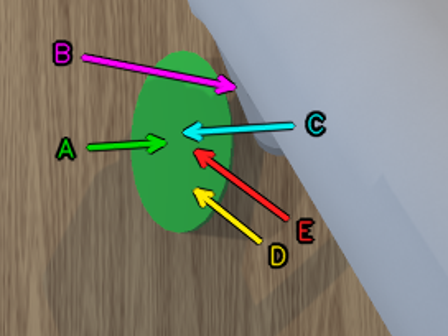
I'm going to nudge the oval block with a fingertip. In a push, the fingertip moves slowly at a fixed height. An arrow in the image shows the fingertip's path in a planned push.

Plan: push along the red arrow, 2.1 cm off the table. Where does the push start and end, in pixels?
From [286, 218] to [197, 152]

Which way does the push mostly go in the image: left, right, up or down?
left

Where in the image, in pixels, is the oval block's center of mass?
[183, 142]

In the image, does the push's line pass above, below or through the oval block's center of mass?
Through it

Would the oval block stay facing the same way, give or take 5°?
Yes
